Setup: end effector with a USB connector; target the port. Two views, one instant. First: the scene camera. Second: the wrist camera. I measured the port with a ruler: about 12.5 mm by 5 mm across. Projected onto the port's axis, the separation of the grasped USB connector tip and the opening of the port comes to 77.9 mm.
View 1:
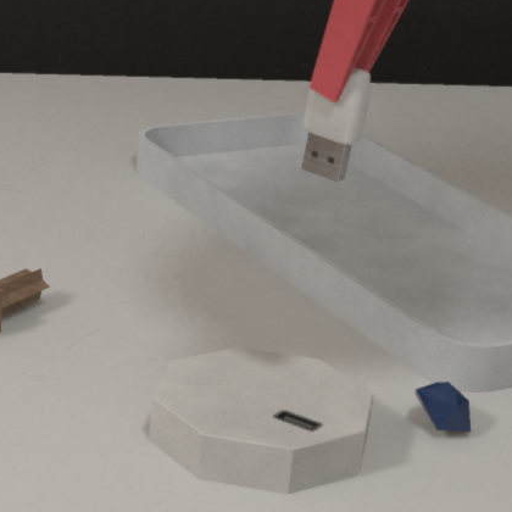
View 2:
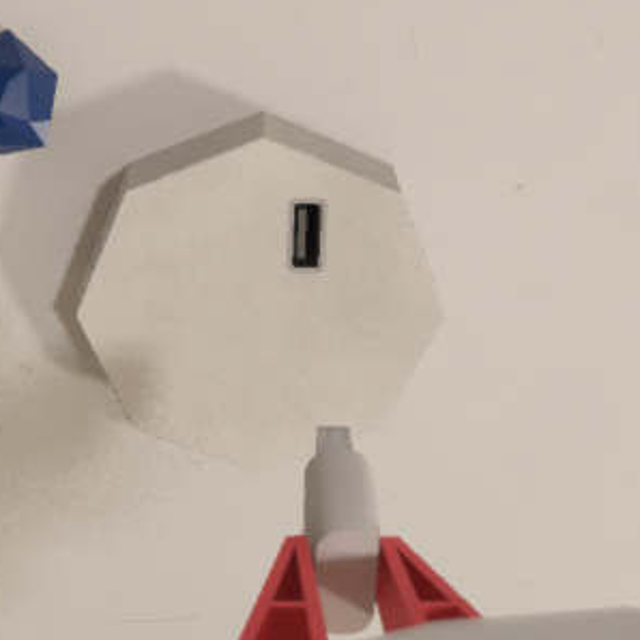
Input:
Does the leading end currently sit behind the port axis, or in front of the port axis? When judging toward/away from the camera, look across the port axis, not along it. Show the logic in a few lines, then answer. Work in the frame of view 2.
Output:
View 2: leading end at (331, 464), port at (306, 235)
View 1: leading end at (322, 174), port at (297, 420)
Let g be the gap along the axis, d the offset away from view 2's camera, and s the offset to the right in view 2
s ≈ 0.0 mm
In view 2 it looks 31.3 mm out along the axis: 0.38 g + 0.92 d = 31.3
In view 1 it looks 69.9 mm out along the axis: 0.89 g + 0.15 d - 0.42 s = 69.9
Solving: g = 78.3 mm, d = 1.7 mm
Answer: Behind
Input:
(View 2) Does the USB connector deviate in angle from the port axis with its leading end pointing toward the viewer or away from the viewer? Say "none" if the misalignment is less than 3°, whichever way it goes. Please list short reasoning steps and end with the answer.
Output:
Leading end at (331, 464)
30 mm back along its center line: (344, 577)
If it were straight, that would be at (345, 595)
The difference has a component of 16.7 px toward the viewer
At about 6.74 px/mm, that's 16.7 / 6.74 = 2.5 mm
Its rear end leans asin(2.5 / 30) = 5° that way, so its leading end points away from the viewer
Answer: Away
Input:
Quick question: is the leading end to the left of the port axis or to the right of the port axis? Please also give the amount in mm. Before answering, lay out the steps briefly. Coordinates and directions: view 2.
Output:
Leading end at (331, 464), port at (306, 235)
Gap along the axis ≈ 77.9 mm
Pushed straight in, it lands at (307, 243)
Its miss has a component of 0.1 px to the right
Scale that way ≈ 5.46 px/mm
Offset = 0.1 / 5.46 = 0.0 mm
Answer: 0.0 mm
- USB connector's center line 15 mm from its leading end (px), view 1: (333, 124)
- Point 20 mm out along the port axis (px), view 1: (305, 360)
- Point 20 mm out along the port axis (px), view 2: (311, 280)
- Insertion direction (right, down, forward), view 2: [-0.01, -0.53, 0.85]
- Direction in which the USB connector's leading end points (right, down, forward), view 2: [-0.01, -0.45, 0.89]
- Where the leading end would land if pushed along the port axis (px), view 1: (292, 419)
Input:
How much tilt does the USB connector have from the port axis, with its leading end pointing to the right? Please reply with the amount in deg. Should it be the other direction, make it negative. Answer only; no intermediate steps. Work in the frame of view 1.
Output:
-4
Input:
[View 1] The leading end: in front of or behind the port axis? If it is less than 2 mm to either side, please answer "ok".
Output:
ok
